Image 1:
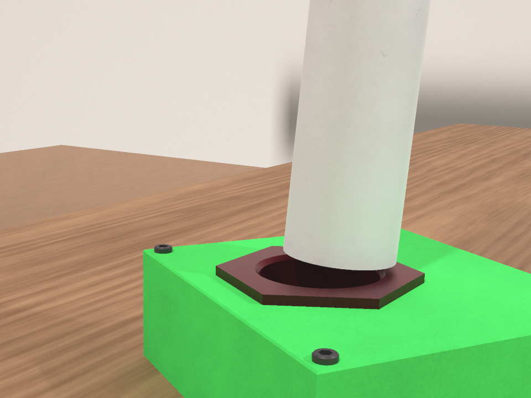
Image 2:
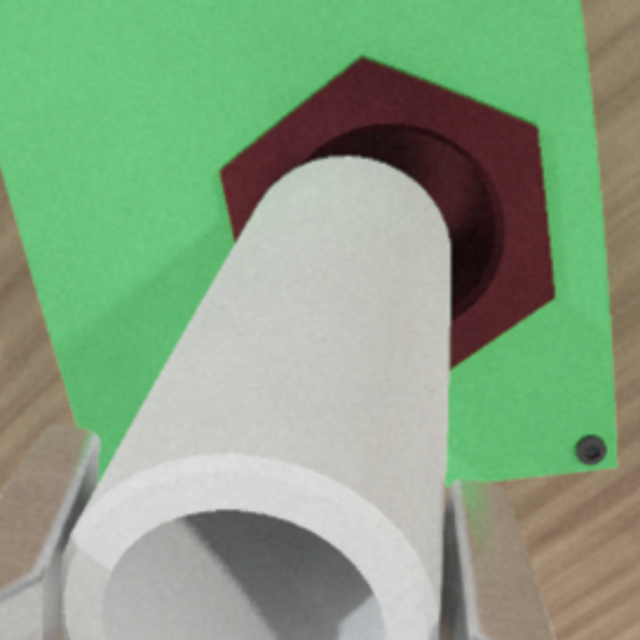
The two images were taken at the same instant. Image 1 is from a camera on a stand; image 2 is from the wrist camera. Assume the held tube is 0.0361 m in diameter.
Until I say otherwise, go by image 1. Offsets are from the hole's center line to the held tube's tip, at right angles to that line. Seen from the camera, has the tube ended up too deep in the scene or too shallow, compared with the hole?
Too deep

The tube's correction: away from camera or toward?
Toward the camera.

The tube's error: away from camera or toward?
Away from the camera.

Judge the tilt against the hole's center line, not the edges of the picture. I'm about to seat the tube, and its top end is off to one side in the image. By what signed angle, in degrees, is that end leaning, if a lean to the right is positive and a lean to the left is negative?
4°

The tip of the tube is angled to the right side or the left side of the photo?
It is angled to the left side.

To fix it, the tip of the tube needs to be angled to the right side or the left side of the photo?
It needs to be angled to the right side.

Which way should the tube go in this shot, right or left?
It should go left.

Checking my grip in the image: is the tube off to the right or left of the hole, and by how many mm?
Right, 6 mm
